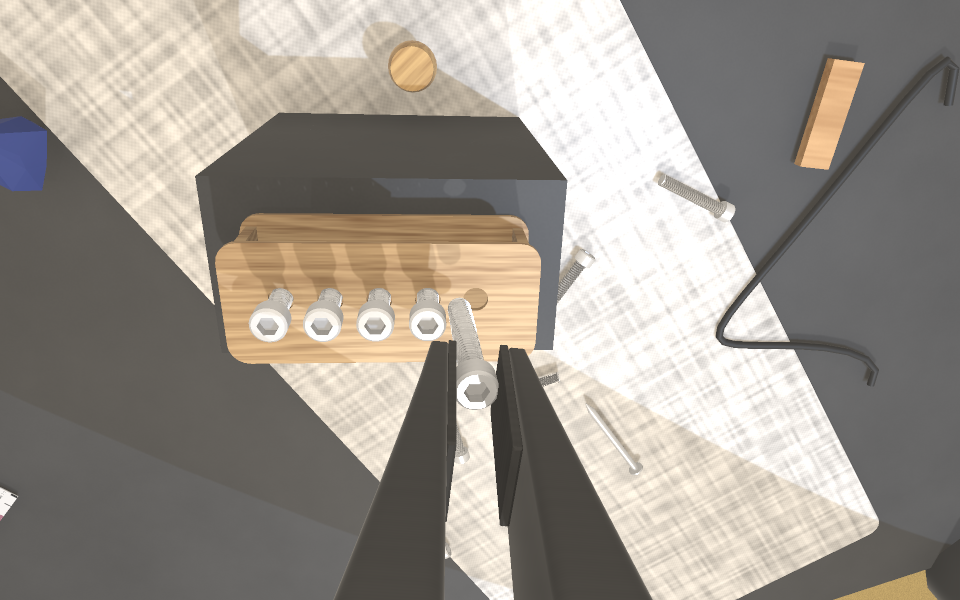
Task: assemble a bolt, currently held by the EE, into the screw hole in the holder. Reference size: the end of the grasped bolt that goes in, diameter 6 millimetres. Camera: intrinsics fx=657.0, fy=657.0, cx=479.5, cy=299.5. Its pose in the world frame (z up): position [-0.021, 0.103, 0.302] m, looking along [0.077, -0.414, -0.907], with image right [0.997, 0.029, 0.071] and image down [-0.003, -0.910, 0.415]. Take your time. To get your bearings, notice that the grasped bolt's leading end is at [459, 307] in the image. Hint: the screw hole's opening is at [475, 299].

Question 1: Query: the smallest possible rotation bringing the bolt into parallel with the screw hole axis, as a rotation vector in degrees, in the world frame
[0, -3, 0]

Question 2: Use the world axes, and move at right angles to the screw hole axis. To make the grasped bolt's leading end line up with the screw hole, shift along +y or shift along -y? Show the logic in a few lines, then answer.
Move right ≈ 4.6 mm, along [0.99, 0.14, 0.00]
Move to the far side ≈ 3.1 mm, along [0.14, -0.99, 0.00]
y: 4.6 × 0.14 + 3.1 × -0.99 = -2.4 mm
So: -y

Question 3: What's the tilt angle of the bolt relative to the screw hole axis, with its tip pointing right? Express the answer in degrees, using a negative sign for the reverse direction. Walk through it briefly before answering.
Tip at [459, 307]
30 mm back along its center line: [471, 367]
If it were straight, that would be at [464, 367]
The difference has a component of 6.6 px right
At about 4.68 px/mm, that's 6.6 / 4.68 = 1.4 mm
Its back end leans asin(1.4 / 30) = 3° that way, so its tip points left
So: -3

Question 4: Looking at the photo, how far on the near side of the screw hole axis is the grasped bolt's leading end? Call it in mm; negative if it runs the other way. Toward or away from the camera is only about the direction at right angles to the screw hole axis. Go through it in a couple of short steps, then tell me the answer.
Tip at [459, 307], screw hole at [475, 299]
Gap along the axis ≈ 10.5 mm
Pushed straight in, it lands at [457, 291]
Its miss has a component of 10.5 px to the near side
Scale that way ≈ 3.37 px/mm
Offset = 10.5 / 3.37 = 3.1 mm
So: 3.1

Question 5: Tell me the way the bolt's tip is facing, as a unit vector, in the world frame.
[-0.05, 0.00, -1.00]
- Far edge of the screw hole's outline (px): [477, 310]
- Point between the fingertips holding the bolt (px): [473, 376]
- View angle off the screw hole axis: 25 degrees
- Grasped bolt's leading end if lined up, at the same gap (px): [478, 316]
